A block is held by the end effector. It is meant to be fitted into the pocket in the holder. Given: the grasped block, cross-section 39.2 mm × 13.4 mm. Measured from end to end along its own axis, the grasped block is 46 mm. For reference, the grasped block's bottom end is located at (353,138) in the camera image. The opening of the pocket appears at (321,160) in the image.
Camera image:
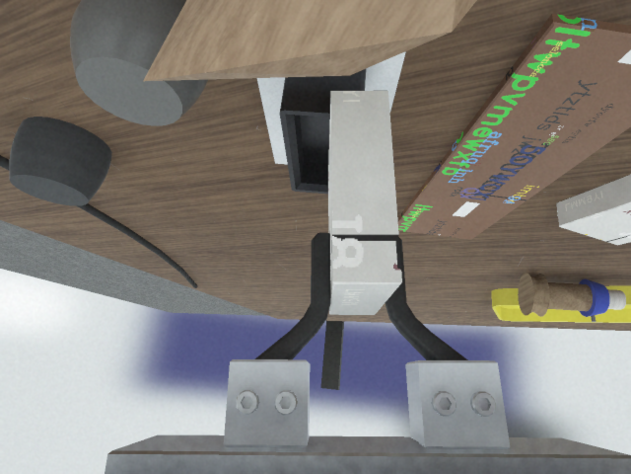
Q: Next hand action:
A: Tilt the block's rear end 5 degrees to the left, pivoting on its leading end. Move the block 9.1 mm to the left and 19.4 mm further from the camera. Then push it straight in.
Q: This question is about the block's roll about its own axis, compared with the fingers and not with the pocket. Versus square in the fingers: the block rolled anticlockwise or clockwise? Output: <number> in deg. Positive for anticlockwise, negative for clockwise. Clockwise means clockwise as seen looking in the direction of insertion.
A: 0
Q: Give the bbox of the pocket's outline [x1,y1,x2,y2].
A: [292, 119, 349, 190]
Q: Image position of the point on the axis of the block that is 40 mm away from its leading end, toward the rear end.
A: (357,276)
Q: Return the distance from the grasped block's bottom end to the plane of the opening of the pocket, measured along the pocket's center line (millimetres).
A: 3.7 mm
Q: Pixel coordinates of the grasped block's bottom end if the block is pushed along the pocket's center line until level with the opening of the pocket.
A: (354,127)
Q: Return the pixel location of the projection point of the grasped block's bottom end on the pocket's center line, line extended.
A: (320,170)
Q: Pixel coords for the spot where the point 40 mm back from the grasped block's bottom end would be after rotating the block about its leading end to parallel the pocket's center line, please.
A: (343,275)
